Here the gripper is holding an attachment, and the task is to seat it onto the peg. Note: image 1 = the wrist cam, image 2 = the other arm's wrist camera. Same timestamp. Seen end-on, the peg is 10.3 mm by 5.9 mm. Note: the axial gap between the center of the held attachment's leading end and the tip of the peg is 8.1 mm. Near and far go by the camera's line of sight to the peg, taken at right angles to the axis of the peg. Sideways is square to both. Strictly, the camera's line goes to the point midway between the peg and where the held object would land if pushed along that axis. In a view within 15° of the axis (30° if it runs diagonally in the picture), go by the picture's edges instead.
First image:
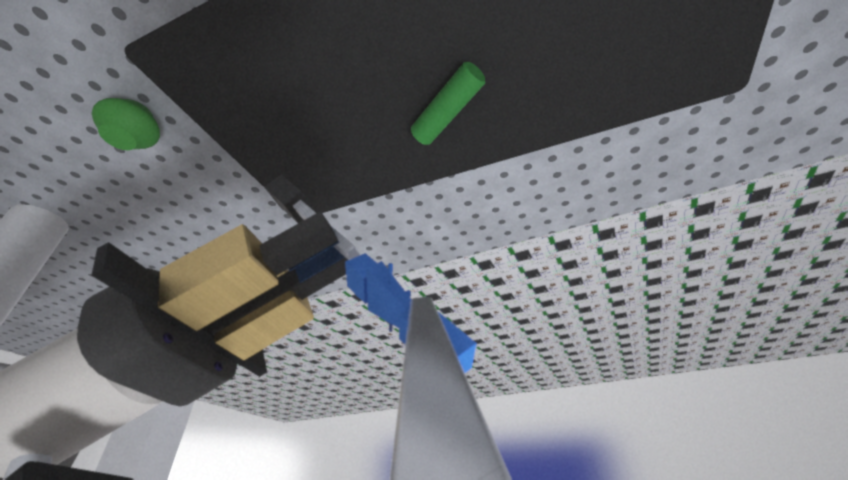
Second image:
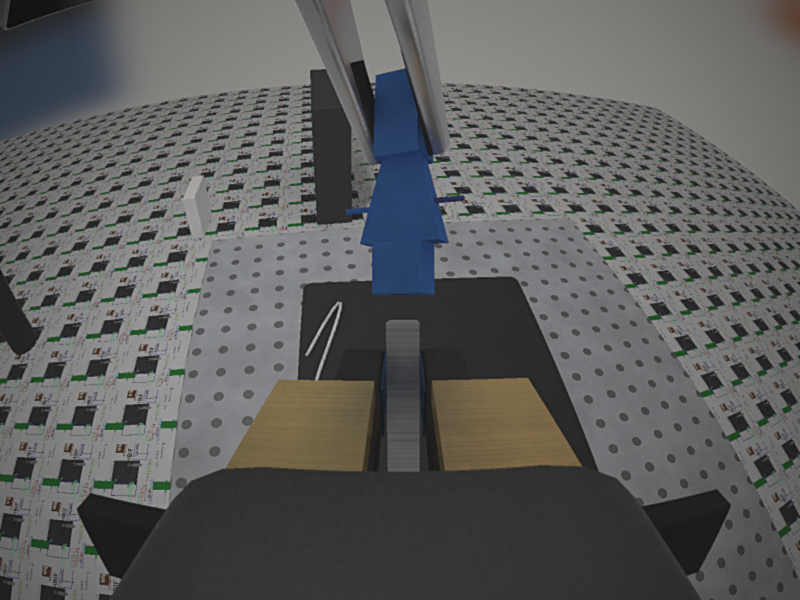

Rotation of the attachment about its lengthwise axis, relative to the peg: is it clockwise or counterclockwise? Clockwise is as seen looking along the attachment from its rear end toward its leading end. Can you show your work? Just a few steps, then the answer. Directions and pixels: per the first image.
Across its leading end, its midline runs from [345, 274] to [366, 265]
Matched to the peg, that would run from [347, 277] to [365, 261]
So it's rolled about 24° clockwise
Answer: clockwise

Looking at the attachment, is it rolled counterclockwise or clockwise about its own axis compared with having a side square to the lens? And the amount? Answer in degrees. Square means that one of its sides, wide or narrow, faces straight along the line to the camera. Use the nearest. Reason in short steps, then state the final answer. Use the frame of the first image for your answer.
Across its leading end, its midline runs from [345, 274] to [366, 265]
Square to the camera, that would run from [347, 278] to [364, 260]
So it's rolled about 33° clockwise
Answer: clockwise, 33 deg

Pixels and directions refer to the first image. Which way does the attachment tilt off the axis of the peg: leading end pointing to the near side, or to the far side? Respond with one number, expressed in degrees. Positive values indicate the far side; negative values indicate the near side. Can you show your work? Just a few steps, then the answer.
If it were straight, the attachment would be seen about 47° from end-on
It's seen about 48° from end-on
Its rear end leans 48 - 47 = 1° to the far side, so its leading end points to the near side
Answer: -1

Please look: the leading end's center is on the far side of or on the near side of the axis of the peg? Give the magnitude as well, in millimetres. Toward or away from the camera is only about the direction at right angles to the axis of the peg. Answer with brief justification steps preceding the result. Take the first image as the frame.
The first image: leading end at [356, 269], peg at [354, 255]
The second image: leading end at [403, 294], peg at [402, 320]
Let g be the gap along the axis, d the offset away from the first image's camera, and s the offset downward in the first image
s ≈ 4.8 mm
In the first image it looks 5.4 mm out along the axis: 0.71 g + 0.7 d - 0.01 s = 5.4
In the second image it looks 0.3 mm across the axis (right is positive): 0.99 d + 0.16 s = 0.3
Solving: g = 8.1 mm, d = -0.5 mm
Answer: near side, 0.5 mm

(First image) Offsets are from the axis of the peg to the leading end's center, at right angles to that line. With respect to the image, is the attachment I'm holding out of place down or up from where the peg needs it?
down
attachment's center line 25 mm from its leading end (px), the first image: [386, 296]
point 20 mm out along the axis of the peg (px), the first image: [376, 275]
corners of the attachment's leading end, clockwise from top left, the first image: [344, 261], [365, 252], [366, 277], [346, 287]
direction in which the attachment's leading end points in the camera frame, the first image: [-0.66, -0.45, 0.60]
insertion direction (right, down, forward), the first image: [-0.65, -0.45, 0.61]
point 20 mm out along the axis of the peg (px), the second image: [402, 257]
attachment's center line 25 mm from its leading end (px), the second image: [403, 214]
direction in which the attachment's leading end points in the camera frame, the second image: [-0.01, 1.00, -0.02]
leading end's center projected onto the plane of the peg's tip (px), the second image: [403, 320]
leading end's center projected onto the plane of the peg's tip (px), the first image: [347, 262]

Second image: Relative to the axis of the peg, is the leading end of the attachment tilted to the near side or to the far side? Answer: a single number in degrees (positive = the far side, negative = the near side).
0
